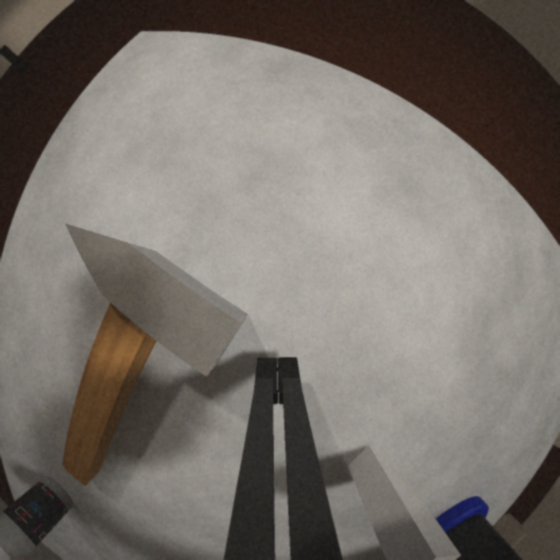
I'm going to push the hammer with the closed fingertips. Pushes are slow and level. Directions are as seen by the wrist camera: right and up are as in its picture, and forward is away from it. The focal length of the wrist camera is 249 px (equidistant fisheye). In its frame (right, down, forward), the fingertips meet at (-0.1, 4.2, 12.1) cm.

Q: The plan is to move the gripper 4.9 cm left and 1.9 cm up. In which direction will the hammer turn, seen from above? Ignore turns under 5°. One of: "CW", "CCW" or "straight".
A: straight
